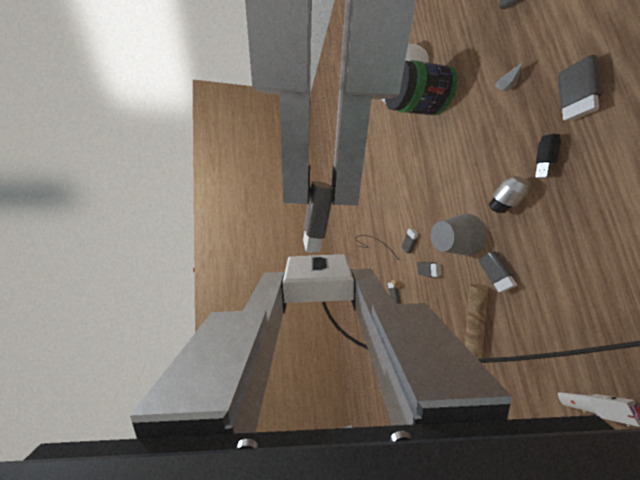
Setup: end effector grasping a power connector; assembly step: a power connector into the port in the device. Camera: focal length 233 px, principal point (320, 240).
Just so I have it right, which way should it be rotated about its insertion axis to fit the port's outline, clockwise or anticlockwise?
Clockwise
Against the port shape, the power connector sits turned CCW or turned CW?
CCW
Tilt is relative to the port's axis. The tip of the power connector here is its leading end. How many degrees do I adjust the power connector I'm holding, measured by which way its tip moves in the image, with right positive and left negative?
12°
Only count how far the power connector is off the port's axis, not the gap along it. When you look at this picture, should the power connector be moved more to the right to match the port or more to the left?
right
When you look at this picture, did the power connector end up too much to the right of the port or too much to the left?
left
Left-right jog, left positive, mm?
-4.8 mm
